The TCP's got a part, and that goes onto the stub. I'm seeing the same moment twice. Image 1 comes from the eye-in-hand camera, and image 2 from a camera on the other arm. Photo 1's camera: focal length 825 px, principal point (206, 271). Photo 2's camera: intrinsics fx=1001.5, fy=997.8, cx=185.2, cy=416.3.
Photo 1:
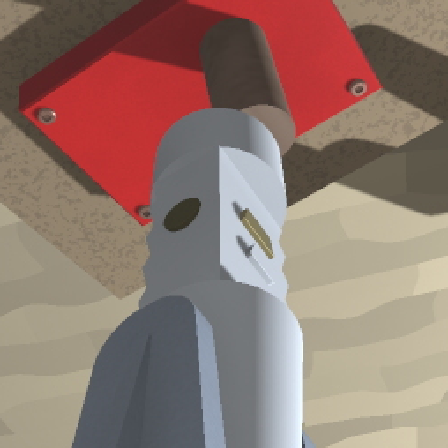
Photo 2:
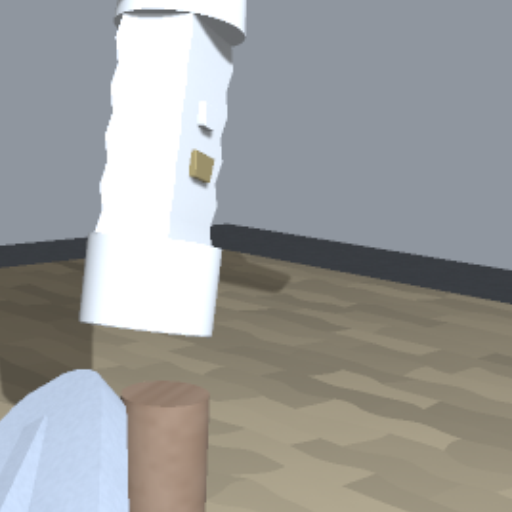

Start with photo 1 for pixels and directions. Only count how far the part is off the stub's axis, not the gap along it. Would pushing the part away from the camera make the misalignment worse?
No

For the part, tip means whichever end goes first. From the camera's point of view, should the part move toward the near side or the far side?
Toward the far side.

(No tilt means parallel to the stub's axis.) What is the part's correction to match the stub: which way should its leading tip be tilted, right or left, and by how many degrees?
Left, 5 degrees

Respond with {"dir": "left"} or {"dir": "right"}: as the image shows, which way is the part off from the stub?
{"dir": "left"}

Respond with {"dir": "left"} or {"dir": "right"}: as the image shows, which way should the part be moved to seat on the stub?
{"dir": "right"}

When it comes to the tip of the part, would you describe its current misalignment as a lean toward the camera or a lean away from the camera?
Away

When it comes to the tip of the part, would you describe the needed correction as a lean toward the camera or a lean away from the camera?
Toward

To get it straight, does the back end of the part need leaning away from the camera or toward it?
Away from the camera
